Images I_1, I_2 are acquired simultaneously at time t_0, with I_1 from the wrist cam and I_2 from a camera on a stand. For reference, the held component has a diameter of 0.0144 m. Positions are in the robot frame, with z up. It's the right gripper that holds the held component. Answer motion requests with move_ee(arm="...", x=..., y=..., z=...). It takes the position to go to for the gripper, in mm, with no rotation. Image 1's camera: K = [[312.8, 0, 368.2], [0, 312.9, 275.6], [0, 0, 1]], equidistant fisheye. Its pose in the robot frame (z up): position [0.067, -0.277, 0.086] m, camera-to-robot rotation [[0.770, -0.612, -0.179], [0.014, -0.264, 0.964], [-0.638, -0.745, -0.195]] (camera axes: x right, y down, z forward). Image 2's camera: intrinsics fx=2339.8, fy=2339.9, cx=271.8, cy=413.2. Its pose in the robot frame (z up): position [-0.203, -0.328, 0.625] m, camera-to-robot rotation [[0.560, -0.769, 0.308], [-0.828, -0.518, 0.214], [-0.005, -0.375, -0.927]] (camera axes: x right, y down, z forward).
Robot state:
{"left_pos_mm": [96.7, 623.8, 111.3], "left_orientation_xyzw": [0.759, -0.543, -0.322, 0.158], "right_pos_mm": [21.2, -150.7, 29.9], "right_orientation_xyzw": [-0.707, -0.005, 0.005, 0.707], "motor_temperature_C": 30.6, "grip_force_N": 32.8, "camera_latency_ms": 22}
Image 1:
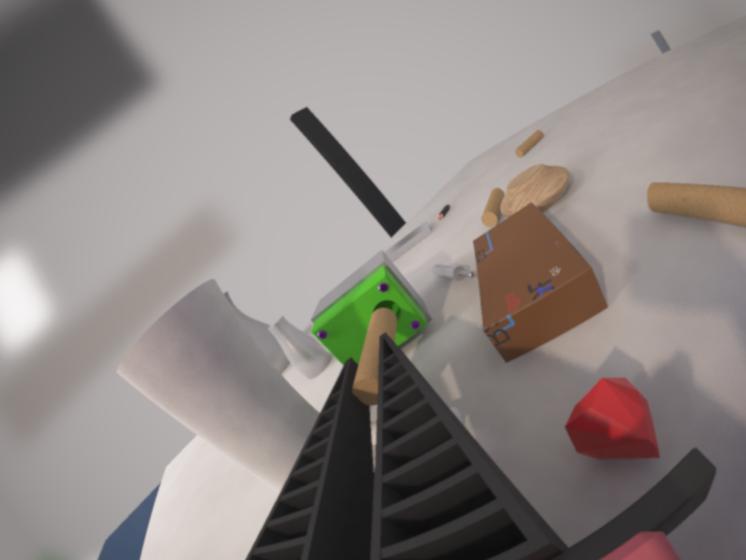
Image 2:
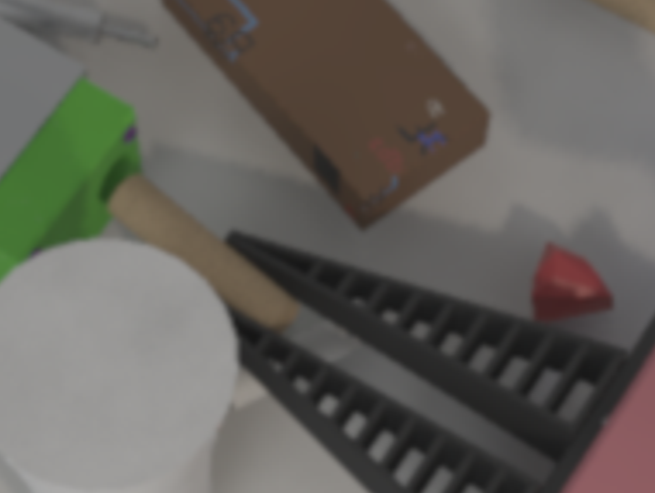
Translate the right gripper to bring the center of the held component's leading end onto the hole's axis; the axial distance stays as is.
move_ee(arm="right", x=23.7, y=-150.7, z=29.8)
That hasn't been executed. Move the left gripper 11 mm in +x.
move_ee(arm="left", x=107.7, y=623.8, z=111.3)
